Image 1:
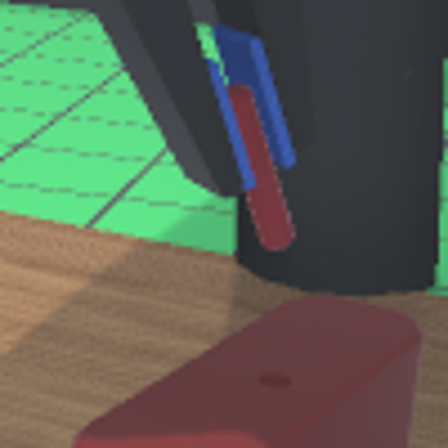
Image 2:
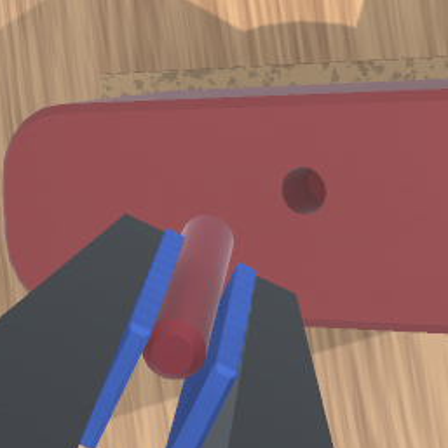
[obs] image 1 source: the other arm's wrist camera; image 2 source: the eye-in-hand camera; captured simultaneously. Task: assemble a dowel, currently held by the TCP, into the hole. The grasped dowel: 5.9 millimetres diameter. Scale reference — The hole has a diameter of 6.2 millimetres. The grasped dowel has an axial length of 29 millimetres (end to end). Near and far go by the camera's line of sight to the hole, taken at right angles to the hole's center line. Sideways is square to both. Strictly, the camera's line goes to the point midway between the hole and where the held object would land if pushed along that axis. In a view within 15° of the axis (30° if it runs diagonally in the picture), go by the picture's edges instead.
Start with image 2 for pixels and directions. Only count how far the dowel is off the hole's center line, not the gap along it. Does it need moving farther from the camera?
No.
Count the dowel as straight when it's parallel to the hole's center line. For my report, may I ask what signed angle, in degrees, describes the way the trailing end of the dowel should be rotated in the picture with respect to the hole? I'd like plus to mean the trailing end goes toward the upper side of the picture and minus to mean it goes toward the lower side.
+18°
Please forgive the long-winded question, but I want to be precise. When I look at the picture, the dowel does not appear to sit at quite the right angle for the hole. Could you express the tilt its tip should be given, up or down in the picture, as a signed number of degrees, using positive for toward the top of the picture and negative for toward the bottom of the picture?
-18°
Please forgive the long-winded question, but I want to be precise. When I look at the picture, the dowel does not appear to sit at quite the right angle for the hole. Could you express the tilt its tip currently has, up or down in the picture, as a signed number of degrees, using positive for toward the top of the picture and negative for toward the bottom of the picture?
+18°
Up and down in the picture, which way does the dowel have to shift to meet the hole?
Up
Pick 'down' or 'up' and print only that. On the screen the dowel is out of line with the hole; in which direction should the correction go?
up
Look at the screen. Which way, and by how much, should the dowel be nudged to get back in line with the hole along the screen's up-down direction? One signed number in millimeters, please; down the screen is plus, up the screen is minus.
-1.3 mm
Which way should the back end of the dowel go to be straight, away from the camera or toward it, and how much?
Away from the camera, 15 degrees.
